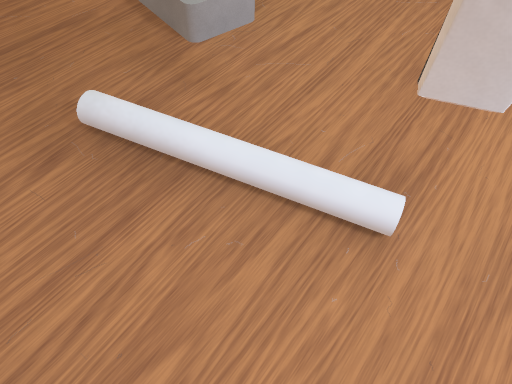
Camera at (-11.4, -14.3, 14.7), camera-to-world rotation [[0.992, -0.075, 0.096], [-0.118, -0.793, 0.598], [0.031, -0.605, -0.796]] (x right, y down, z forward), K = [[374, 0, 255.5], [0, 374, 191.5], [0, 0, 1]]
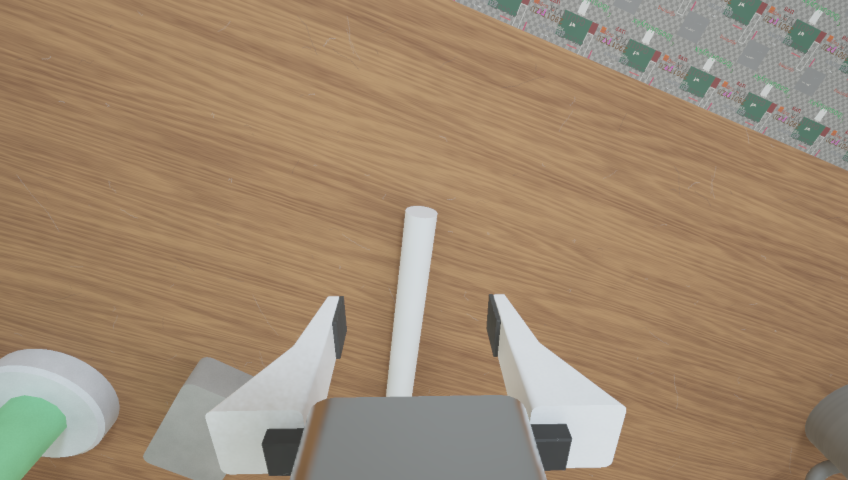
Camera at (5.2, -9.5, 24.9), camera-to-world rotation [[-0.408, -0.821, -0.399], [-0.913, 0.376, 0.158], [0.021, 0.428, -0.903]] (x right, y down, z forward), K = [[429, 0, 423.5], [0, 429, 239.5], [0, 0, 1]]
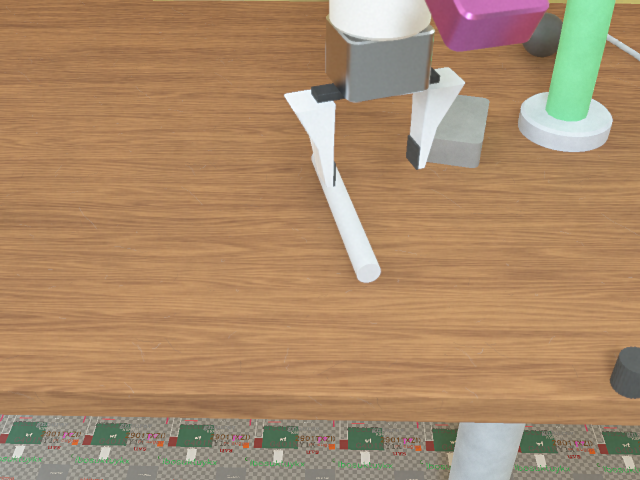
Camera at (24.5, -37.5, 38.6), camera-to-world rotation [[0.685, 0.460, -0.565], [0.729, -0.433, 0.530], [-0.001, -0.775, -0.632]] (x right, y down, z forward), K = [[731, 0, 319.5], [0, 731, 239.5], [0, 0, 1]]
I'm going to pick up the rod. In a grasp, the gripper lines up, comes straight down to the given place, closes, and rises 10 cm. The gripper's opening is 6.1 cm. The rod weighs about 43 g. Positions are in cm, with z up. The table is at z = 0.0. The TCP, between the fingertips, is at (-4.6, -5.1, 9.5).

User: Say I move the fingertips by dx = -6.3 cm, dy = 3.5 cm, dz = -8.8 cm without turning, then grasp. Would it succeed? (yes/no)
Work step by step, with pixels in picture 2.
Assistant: Open fingertips: (362, 324) and (451, 323)
Their height above the table: 0.6 cm
Way in: clear.
The fingers overlap it by 1.3 cm from their tips.
Width at the pads: 2.0 cm
Once gripped, the pads press on it head-on.
Weight: about 43 g
Center of mass: (407, 326), 0.0 cm horizontally from the middle of where it's gripped
The pads can hold that.
Answer: yes

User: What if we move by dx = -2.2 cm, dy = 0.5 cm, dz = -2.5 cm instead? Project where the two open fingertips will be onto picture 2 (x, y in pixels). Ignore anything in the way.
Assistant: (366, 321) and (486, 319)

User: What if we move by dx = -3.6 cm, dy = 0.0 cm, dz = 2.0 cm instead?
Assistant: (379, 403) and (523, 401)

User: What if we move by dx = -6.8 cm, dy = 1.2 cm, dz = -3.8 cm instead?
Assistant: (393, 370) and (498, 368)

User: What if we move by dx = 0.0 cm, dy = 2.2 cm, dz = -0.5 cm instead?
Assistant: (303, 323) and (438, 321)
